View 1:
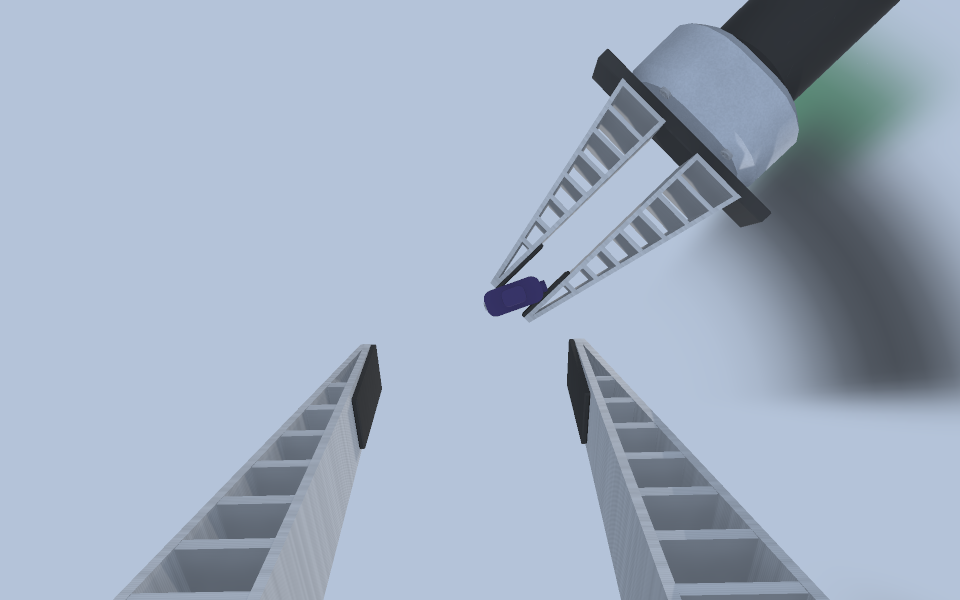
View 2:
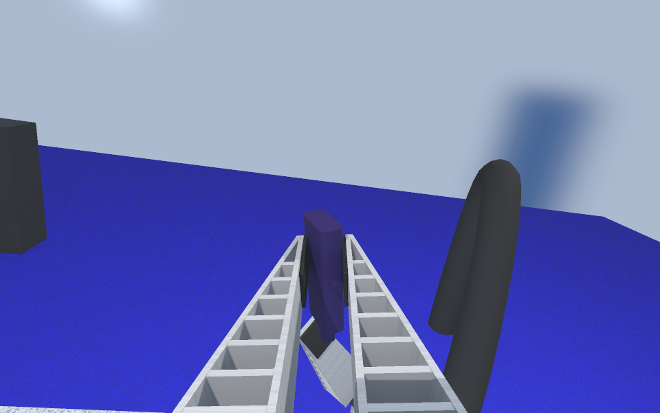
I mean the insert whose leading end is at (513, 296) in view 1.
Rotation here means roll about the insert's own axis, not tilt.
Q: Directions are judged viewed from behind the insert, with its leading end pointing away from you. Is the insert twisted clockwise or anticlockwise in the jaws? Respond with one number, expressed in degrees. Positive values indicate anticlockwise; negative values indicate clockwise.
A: 24
